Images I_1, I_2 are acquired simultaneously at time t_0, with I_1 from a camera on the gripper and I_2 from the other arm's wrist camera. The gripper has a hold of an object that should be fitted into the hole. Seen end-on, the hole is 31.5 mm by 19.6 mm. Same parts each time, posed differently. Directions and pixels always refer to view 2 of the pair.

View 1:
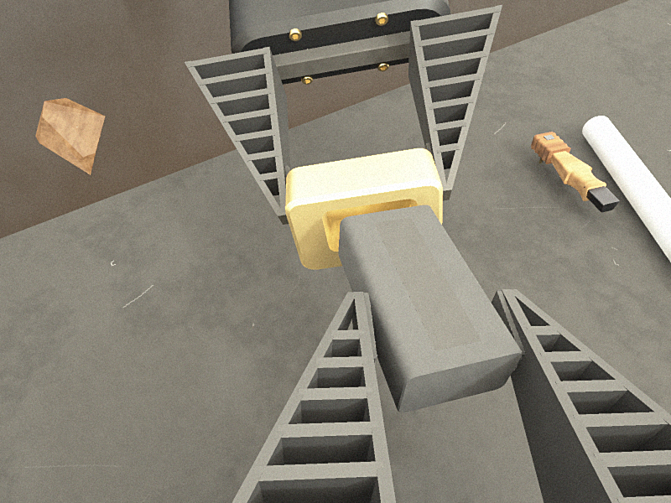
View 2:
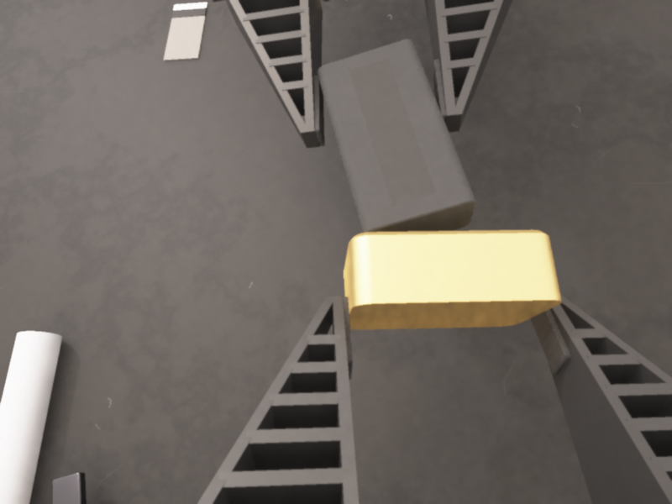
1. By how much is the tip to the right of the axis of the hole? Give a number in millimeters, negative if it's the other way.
-3.0

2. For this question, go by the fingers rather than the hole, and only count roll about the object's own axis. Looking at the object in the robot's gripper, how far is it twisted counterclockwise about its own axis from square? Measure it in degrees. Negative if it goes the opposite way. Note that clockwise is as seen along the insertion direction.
0
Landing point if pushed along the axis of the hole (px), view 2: [421, 247]

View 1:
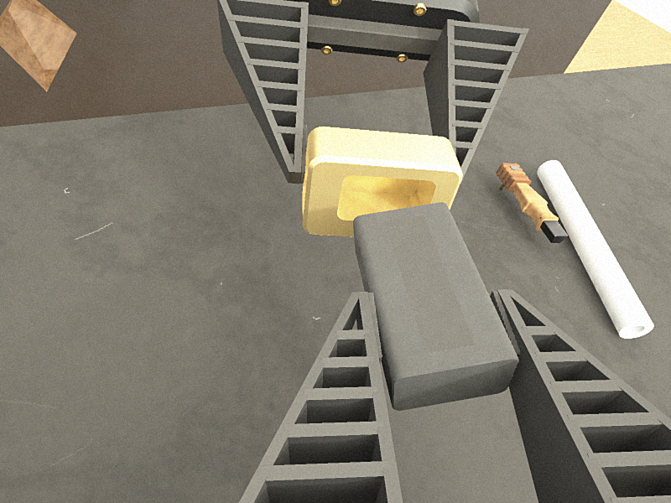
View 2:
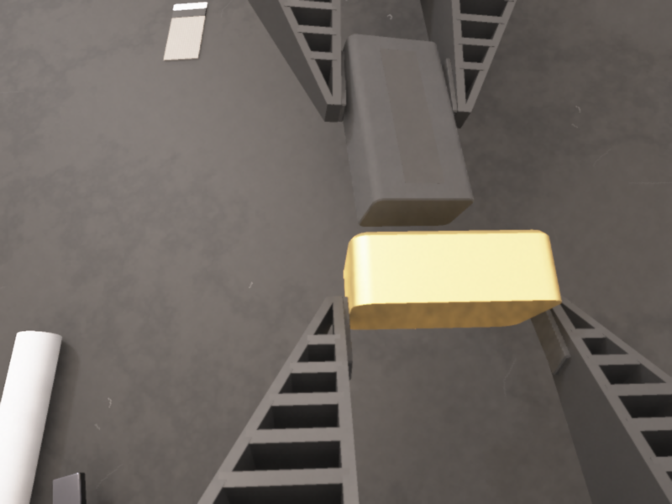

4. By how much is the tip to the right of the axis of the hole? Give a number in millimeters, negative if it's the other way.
-3.9

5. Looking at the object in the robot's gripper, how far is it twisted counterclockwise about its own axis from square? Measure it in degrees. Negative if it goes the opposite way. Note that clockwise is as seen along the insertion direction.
7
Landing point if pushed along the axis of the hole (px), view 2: [418, 252]

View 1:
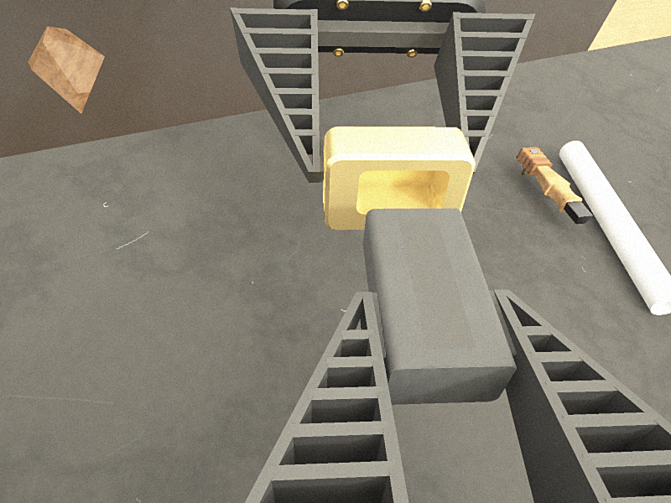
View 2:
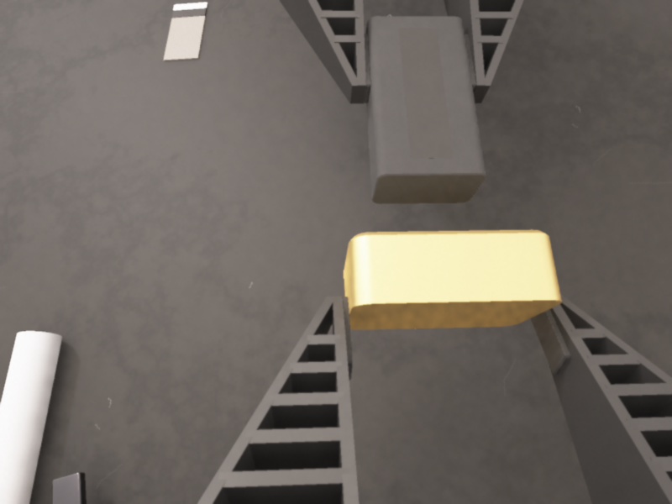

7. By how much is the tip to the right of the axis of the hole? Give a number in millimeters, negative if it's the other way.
0.0

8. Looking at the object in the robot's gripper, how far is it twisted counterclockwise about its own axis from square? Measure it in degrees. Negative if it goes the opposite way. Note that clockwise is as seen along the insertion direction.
0
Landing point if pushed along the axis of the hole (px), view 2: [432, 250]
